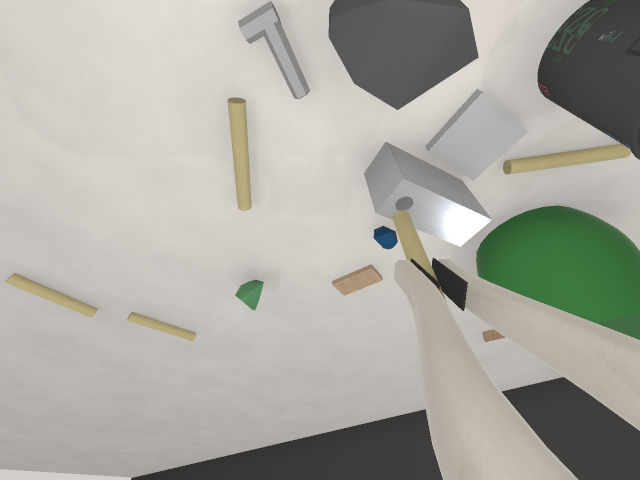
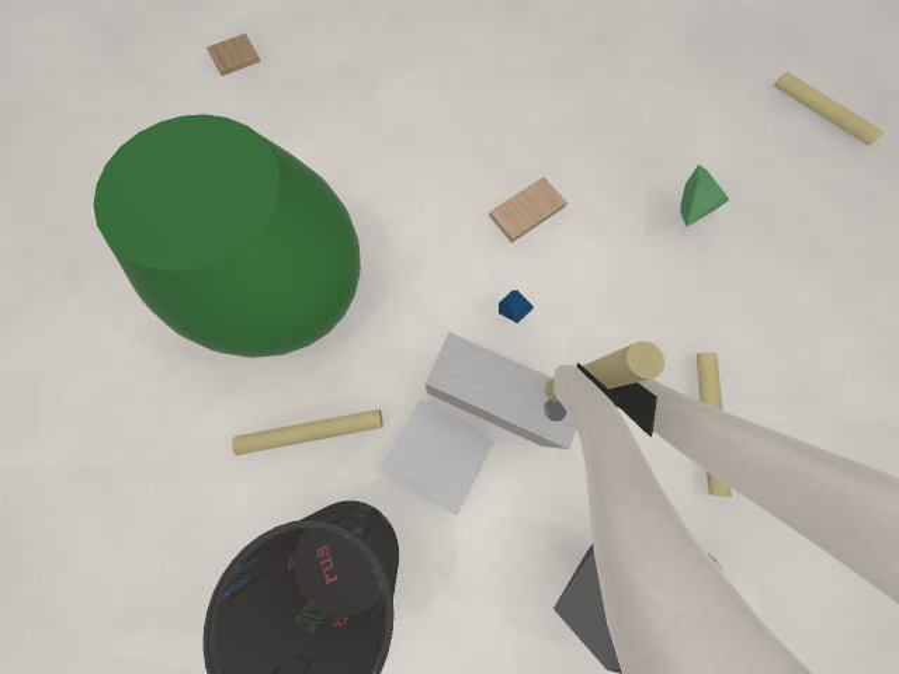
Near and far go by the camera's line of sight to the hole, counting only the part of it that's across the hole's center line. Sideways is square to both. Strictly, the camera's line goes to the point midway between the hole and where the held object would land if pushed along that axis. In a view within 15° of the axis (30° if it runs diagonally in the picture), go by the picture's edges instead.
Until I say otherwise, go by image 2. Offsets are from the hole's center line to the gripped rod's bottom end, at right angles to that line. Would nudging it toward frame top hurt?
Yes
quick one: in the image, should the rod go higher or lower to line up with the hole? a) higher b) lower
b
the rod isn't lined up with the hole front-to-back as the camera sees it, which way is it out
back, away from the camera
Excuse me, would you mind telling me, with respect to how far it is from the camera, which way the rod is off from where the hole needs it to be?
Too far from the camera
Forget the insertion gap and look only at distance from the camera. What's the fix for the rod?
Move it toward the camera.
